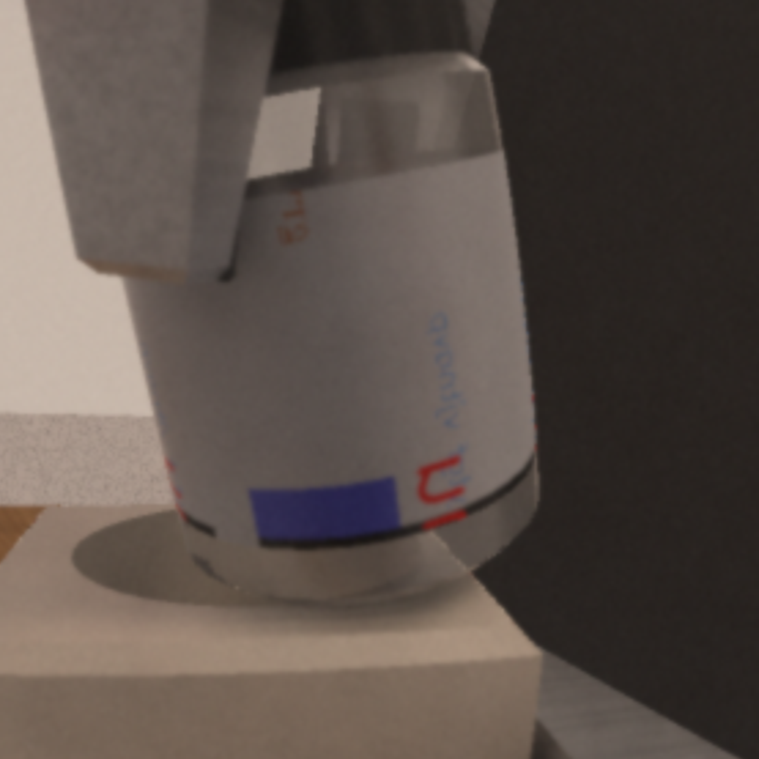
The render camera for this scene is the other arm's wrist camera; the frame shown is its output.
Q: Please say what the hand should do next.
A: Swing the grasped item's rear end 9° right and 11° farther from the camera, pivoting on its leading end. Shift the grasped item 14.2 mm left and 7.4 mm farther from the camera. Then push it straight in.
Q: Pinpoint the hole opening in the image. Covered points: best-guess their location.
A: [247, 545]
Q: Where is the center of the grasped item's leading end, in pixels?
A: [362, 518]
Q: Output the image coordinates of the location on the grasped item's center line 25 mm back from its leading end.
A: [329, 313]
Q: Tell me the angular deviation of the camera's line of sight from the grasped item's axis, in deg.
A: 64
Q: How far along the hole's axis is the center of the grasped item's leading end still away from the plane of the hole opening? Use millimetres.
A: 5.3 mm
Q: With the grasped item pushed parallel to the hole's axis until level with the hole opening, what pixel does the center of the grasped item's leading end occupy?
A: [361, 561]
